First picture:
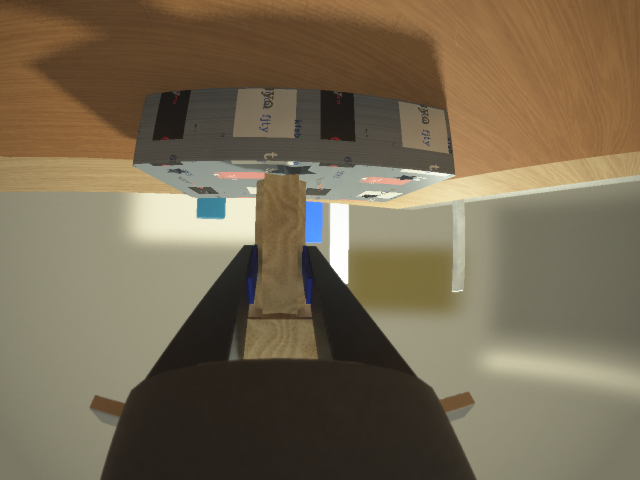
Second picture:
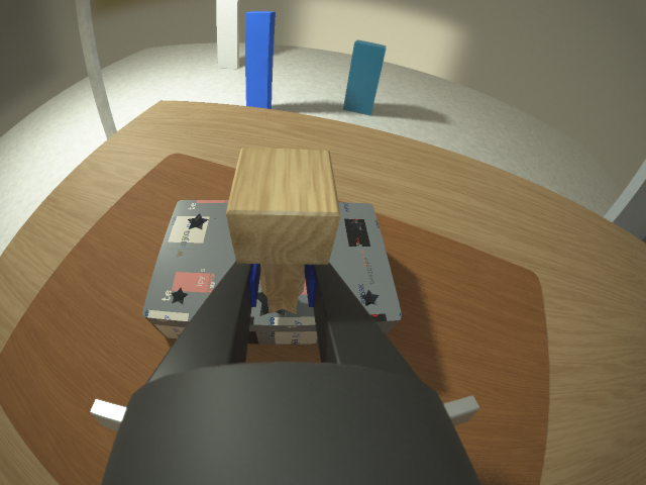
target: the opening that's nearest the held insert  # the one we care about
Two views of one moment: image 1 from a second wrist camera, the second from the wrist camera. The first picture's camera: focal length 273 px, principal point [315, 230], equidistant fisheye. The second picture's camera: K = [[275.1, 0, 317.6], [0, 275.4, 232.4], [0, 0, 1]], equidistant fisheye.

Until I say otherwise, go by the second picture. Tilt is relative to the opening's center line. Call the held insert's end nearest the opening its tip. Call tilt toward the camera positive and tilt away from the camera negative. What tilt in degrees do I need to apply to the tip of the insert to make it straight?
+2°

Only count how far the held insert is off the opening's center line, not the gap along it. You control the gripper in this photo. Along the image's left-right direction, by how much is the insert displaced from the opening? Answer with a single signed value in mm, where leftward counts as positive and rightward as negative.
-6 mm

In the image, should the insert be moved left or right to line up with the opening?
Left

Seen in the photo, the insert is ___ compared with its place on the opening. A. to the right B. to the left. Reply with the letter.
A
